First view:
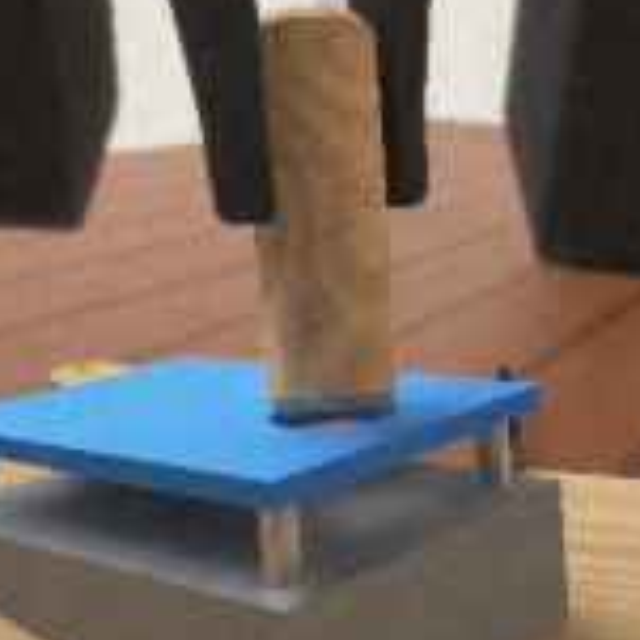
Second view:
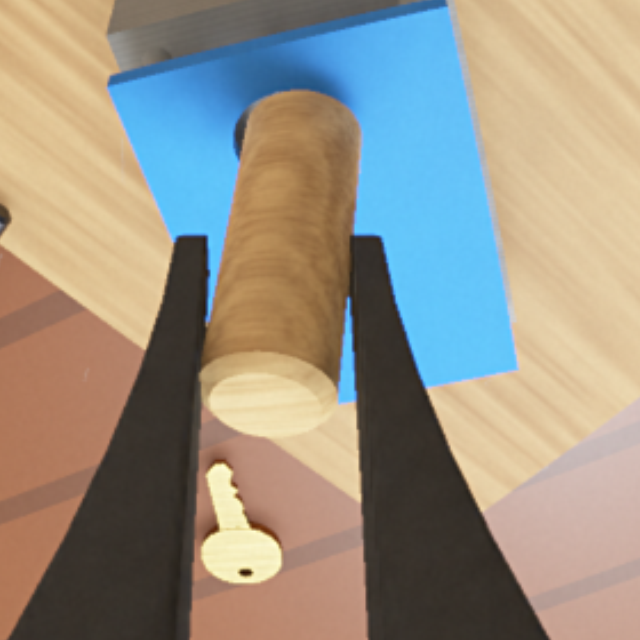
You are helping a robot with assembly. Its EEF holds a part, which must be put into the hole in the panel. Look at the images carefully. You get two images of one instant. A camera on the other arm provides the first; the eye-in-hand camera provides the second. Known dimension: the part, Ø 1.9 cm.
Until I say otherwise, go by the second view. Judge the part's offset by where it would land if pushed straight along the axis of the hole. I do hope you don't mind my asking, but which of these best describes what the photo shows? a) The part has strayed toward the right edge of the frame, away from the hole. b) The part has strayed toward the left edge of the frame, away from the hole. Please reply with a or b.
a
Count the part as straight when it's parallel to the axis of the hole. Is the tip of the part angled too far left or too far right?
Too far right
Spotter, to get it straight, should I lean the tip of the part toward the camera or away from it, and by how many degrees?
Away from the camera, 8°
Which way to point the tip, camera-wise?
Away from the camera.
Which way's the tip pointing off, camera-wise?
Toward the camera.
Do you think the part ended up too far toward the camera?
Yes
